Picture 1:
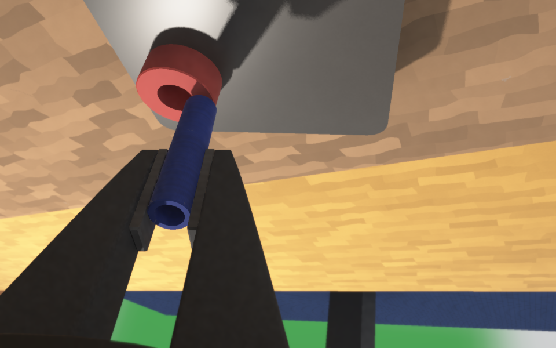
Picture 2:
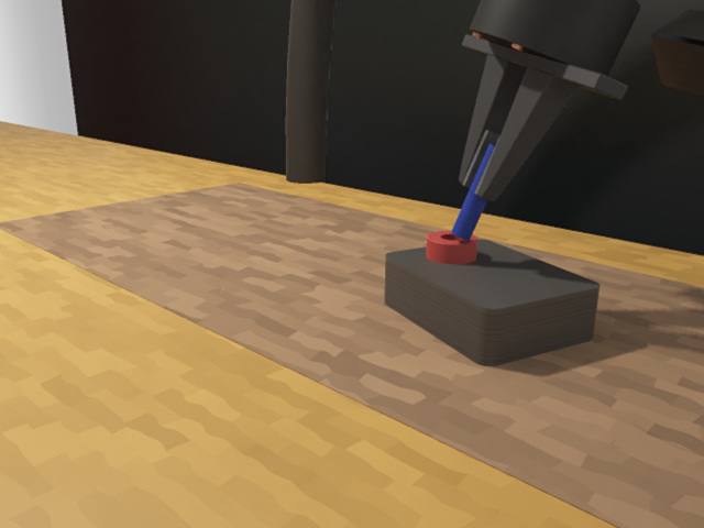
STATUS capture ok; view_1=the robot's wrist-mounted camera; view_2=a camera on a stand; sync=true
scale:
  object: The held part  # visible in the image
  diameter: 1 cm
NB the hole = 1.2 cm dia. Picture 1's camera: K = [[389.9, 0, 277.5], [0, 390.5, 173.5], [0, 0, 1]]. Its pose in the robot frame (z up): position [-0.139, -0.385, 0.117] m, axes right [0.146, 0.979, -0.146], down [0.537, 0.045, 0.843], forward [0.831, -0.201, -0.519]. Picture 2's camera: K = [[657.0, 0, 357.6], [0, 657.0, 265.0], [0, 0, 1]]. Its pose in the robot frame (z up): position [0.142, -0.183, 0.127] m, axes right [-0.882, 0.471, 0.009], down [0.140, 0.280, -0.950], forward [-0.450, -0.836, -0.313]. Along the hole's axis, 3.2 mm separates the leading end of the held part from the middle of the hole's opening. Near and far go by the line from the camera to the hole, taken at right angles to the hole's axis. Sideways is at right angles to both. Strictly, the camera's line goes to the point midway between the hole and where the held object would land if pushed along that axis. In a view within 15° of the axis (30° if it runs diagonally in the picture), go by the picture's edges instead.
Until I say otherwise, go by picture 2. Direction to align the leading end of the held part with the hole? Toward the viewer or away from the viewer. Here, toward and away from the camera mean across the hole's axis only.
away

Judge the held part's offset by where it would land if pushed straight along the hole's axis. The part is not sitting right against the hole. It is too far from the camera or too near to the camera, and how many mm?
Too near to the camera, by 8.0 mm.

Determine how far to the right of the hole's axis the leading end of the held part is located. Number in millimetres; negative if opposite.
4.1

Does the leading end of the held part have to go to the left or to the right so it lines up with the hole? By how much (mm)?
4.1 mm left

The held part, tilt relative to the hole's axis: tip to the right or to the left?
left

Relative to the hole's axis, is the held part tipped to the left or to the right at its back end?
right
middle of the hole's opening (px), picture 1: [175, 98]
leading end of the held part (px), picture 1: [200, 109]
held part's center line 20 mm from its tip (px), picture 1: [189, 146]
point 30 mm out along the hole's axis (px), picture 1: [145, 177]
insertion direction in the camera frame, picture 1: [0.15, -0.84, 0.52]
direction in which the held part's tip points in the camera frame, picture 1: [0.00, -0.64, 0.76]
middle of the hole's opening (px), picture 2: [452, 237]
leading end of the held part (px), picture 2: [460, 235]
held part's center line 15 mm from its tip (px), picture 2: [472, 208]
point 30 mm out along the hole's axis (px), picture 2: [455, 178]
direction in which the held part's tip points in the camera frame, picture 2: [-0.35, 0.88, 0.32]
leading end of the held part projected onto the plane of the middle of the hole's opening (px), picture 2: [460, 241]
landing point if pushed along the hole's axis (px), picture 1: [203, 101]
